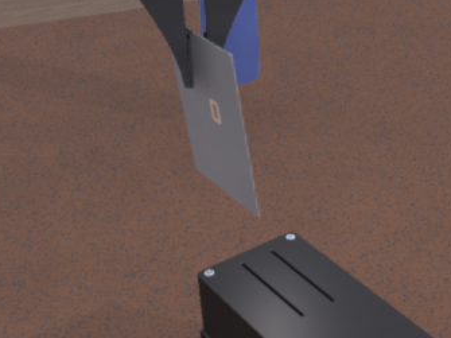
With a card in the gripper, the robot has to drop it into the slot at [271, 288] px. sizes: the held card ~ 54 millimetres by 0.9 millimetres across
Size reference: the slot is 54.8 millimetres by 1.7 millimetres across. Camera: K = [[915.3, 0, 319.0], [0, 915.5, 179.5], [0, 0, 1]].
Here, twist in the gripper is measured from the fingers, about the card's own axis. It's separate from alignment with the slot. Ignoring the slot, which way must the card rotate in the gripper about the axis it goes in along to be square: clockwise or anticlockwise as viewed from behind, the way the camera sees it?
clockwise

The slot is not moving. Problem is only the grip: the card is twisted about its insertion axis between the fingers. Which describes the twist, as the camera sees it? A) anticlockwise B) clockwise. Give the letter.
A

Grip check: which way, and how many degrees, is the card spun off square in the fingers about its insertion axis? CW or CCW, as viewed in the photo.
CCW 29°

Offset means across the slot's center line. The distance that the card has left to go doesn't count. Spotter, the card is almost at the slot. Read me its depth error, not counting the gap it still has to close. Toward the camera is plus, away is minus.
-4.3 mm

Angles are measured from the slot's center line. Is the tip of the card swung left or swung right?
It's swung right.

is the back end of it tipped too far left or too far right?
left

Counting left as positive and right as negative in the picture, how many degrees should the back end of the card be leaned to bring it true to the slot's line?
-5°

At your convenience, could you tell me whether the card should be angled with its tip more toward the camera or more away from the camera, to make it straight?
Toward

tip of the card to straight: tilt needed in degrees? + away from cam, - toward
-5°

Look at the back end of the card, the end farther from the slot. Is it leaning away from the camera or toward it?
Toward it

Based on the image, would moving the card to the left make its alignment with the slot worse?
Yes

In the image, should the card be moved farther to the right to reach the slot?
Yes

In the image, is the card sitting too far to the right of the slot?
No
